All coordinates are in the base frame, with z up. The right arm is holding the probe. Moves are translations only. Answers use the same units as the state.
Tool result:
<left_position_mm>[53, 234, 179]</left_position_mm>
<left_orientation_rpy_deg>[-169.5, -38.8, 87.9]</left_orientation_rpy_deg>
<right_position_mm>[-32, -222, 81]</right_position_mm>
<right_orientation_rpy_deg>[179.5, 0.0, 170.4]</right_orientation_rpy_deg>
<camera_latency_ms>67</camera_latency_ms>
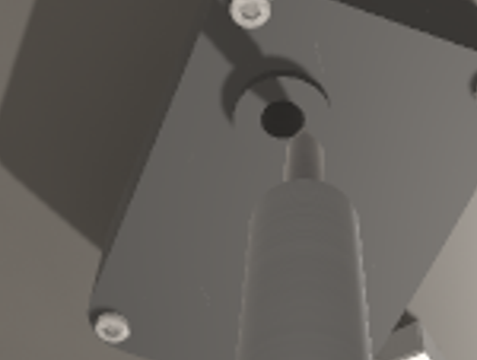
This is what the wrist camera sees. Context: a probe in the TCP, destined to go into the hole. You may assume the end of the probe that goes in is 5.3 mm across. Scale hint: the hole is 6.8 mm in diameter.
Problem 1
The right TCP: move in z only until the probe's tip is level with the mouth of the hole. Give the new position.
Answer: [-32, -222, 81]

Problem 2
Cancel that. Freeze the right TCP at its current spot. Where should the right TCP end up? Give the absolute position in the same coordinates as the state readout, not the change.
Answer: [-32, -222, 81]

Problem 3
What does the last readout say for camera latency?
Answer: 67 ms
